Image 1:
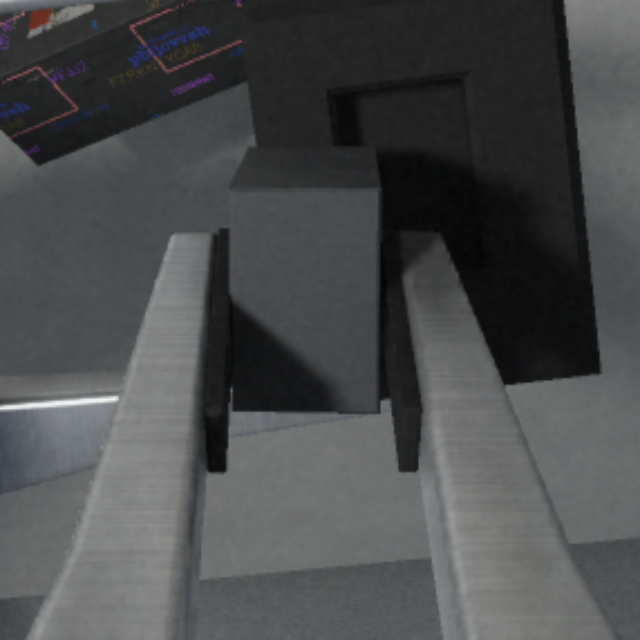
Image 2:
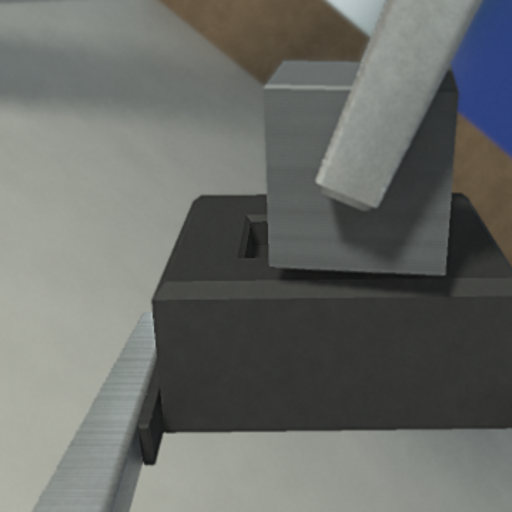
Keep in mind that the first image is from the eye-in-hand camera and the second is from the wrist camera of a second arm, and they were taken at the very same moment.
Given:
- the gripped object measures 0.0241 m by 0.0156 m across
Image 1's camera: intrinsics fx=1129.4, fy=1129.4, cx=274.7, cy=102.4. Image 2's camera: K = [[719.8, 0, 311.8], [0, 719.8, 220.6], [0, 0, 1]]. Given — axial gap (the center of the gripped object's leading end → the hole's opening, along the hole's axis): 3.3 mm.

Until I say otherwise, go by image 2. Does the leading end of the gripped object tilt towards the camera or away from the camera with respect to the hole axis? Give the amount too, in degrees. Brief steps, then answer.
Leading end at (359, 248)
10 mm back along its center line: (360, 184)
If it were straight, that would be at (360, 183)
The difference has a component of 1.0 px towards the camera
At about 2.26 px/mm, that's 1.0 / 2.26 = 0.4 mm
Its back end leans asin(0.4 / 10) = 2° that way, so its leading end points away from the camera
Answer: Away, 2 degrees

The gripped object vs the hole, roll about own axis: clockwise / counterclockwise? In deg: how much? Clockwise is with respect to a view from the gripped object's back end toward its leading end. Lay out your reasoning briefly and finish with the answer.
Across its leading end, its midline runs from (278, 244) to (442, 251)
Matched to the hole, that would run from (277, 249) to (441, 247)
So it's rolled about 7° clockwise
Answer: Clockwise, 7 degrees

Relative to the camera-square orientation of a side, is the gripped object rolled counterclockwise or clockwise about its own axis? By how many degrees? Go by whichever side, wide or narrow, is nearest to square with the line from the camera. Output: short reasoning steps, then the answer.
Across its leading end, its midline runs from (278, 244) to (442, 251)
Square to the camera, that would run from (277, 246) to (441, 250)
So it's rolled about 3° clockwise
Answer: Clockwise, 3 degrees

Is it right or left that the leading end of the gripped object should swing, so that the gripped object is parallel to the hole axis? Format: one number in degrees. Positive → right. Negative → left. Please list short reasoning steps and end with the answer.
Leading end at (359, 248)
10 mm back along its center line: (360, 184)
If it were straight, that would be at (360, 183)
The difference has a component of 0.2 px right
At about 7.08 px/mm, that's 0.2 / 7.08 = 0.0 mm
Its back end leans asin(0.0 / 10) = 0° that way
Answer: 0

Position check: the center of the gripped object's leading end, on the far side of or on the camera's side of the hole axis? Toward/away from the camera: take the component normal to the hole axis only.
Camera's side
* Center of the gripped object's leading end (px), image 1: (311, 240)
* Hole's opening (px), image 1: (410, 183)
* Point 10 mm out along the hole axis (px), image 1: (419, 200)
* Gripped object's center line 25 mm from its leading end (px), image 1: (305, 300)
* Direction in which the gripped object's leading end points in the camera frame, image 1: [0.06, -0.13, 0.99]
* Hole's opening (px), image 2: (323, 233)
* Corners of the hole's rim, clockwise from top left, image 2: (250, 216), (392, 215), (405, 253), (243, 255)
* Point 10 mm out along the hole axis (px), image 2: (323, 176)
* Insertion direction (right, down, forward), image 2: [0.01, 0.93, 0.37]
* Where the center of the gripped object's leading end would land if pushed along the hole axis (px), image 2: (358, 268)
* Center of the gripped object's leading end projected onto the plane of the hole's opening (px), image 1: (311, 234)

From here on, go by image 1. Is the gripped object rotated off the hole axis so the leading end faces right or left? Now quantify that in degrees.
Right, 2 degrees

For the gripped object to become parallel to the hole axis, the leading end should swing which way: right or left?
Left
